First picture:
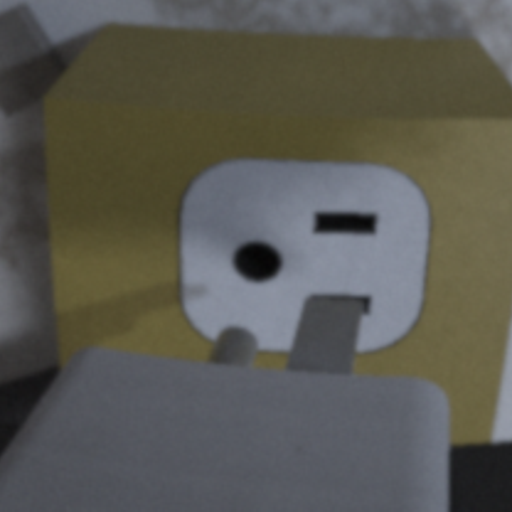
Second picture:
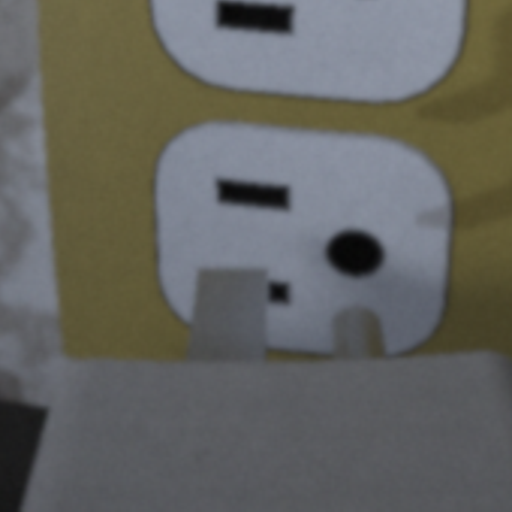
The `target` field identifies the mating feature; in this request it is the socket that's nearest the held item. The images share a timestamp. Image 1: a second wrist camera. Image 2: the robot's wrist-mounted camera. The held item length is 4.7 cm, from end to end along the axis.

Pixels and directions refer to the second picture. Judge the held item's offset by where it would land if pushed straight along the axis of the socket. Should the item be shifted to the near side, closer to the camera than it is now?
No
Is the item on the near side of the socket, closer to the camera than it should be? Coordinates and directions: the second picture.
Yes
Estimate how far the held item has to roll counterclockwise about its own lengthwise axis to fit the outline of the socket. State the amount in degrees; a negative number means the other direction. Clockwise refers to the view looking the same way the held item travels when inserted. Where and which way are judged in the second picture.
-3
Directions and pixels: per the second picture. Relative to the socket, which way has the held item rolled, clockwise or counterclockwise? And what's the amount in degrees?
3° counterclockwise
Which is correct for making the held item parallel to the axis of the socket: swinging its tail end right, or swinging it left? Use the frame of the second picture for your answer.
Left
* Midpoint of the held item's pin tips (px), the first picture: (289, 344)
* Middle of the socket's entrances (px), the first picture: (303, 264)
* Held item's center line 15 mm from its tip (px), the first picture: (265, 424)
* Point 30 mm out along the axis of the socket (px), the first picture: (305, 405)
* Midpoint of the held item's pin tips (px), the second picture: (293, 324)
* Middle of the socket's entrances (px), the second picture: (300, 248)
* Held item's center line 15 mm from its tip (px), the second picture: (295, 425)
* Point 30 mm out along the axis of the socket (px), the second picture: (251, 424)
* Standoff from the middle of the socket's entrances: 16.5 mm
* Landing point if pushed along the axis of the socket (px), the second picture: (315, 237)
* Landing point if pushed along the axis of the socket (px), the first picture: (290, 274)
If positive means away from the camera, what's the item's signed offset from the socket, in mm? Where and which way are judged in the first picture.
+1.6 mm
